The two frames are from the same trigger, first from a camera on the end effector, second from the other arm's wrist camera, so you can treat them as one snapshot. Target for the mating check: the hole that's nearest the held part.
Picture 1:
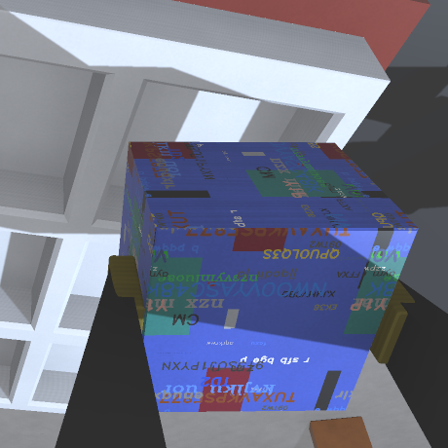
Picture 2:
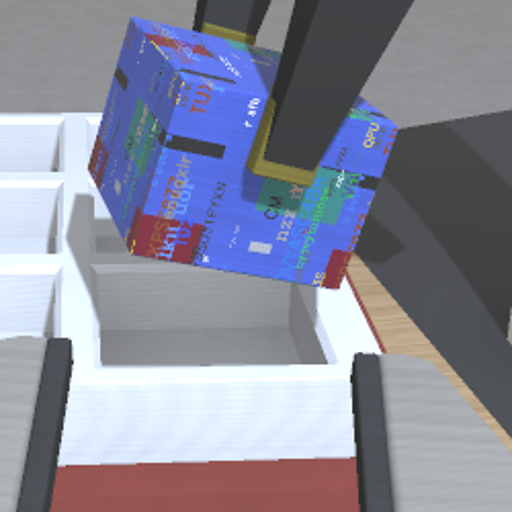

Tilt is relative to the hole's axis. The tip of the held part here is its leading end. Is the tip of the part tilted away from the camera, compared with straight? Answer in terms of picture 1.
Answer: Yes
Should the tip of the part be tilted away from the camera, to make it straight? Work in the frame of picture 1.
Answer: No
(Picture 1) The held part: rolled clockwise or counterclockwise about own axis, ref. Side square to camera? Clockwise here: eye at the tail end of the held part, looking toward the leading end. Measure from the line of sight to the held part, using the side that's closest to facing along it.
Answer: clockwise
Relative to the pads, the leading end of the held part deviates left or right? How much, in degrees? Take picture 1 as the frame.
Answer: 2° left
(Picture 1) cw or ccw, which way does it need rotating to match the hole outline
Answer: cw
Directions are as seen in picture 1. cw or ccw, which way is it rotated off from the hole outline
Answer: ccw
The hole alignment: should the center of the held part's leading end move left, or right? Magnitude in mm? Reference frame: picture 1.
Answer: 1.3 mm right
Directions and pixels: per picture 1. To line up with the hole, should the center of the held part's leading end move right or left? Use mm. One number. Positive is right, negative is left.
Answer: 1.3
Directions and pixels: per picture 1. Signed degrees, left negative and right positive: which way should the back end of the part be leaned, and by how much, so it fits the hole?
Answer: -7°
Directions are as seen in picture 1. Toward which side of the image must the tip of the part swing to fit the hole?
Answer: Right
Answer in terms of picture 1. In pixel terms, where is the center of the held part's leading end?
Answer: (215, 229)
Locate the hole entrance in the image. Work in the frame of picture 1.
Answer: (206, 175)
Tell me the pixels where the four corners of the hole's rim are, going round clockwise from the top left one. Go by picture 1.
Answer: (148, 85), (336, 117), (251, 244), (97, 223)
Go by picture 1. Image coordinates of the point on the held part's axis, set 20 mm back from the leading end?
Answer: (232, 267)
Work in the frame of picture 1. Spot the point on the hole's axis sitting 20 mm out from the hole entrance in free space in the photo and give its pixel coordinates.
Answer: (217, 218)
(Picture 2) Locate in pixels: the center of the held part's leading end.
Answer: (206, 227)
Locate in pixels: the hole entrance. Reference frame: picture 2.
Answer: (204, 310)
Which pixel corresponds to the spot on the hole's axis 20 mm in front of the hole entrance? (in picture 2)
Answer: (206, 245)
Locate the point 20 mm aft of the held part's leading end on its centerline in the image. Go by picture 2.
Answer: (228, 160)
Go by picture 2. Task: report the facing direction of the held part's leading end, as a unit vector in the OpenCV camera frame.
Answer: [-0.28, 0.91, 0.32]
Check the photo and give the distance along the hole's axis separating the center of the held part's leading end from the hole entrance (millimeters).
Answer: 24.6
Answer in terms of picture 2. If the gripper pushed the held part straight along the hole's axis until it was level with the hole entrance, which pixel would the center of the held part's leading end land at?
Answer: (204, 307)
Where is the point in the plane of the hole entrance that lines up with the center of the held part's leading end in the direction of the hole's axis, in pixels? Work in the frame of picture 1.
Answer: (202, 174)
